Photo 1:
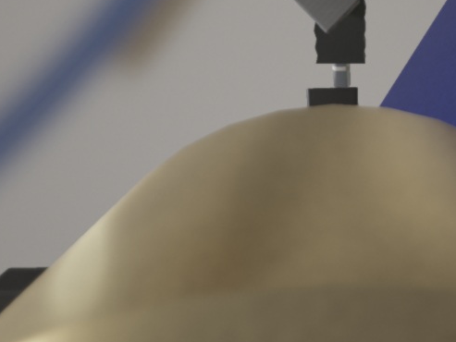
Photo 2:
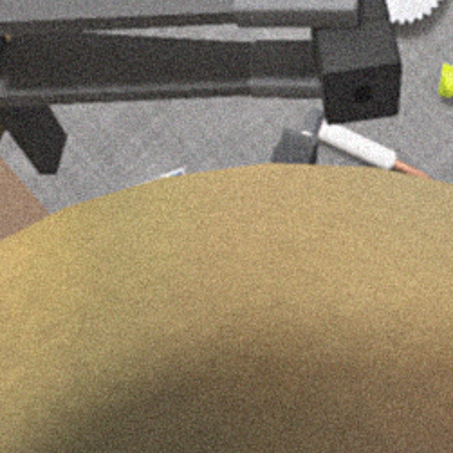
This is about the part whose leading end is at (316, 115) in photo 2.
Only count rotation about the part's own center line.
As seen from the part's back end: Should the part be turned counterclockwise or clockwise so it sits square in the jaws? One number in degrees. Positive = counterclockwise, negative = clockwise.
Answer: 0
